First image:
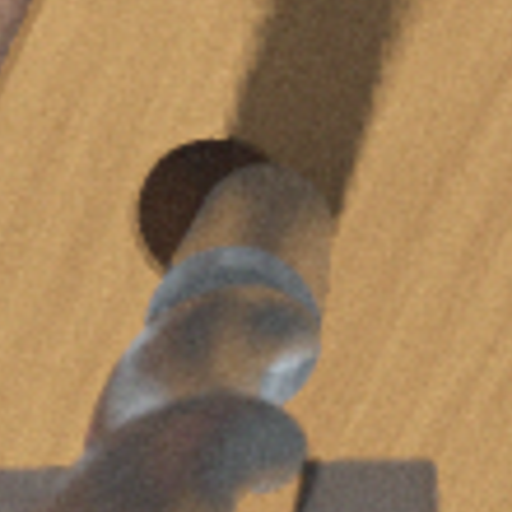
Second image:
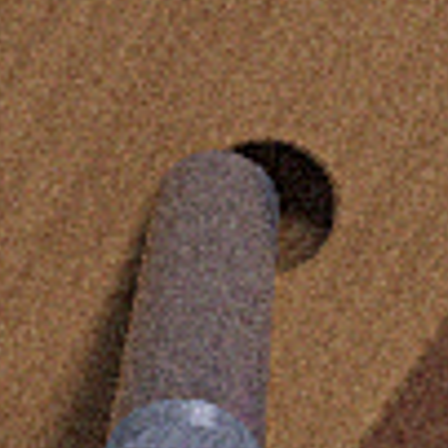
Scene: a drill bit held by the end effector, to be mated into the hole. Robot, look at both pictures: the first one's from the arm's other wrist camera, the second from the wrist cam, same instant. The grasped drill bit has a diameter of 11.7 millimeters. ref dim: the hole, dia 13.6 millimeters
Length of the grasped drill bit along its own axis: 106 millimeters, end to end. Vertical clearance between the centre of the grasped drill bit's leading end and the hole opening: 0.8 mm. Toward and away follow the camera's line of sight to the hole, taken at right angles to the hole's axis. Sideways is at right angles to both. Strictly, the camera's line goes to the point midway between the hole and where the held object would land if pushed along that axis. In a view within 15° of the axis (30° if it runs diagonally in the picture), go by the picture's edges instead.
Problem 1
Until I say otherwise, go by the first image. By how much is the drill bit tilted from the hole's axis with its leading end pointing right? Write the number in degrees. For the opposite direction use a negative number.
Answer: -1

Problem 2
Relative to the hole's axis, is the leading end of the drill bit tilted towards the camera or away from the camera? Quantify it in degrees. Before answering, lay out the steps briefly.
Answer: Leading end at [266, 229]
50 mm back along its center line: [229, 344]
If it were straight, that would be at [177, 425]
The difference has a component of 94.0 px towards the camera
At about 14.62 px/mm, that's 94.0 / 14.62 = 6.4 mm
Its rear end leans asin(6.4 / 50) = 7° that way, so its leading end points away from the camera
=> away, 7°
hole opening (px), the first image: [214, 216]
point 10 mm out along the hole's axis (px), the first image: [197, 246]
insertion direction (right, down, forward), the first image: [-0.01, -0.26, 0.97]
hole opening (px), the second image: [264, 212]
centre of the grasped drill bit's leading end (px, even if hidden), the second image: [216, 202]
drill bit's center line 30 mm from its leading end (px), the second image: [197, 357]
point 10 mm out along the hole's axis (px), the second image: [269, 248]
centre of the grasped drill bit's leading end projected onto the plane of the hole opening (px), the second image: [216, 199]
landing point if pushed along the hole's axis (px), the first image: [267, 227]

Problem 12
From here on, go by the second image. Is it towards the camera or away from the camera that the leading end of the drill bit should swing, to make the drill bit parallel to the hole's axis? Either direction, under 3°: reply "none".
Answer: away
